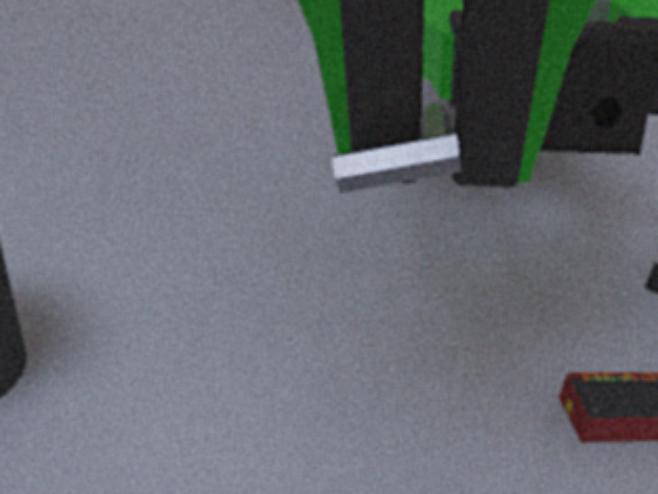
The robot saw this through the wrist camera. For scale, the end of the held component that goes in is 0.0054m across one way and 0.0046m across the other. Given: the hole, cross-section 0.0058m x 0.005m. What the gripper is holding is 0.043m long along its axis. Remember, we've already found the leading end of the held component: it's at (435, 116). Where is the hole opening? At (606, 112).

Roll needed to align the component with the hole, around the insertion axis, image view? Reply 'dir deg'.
cw 12

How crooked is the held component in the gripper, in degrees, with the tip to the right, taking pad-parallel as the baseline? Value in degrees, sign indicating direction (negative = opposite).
-1

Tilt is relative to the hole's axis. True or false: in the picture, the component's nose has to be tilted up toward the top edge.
True

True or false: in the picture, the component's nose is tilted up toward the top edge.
False
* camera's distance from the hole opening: 16.0 cm
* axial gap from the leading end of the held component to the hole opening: 2.8 mm
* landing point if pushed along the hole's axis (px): (435, 113)
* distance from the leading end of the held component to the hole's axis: 31.1 mm
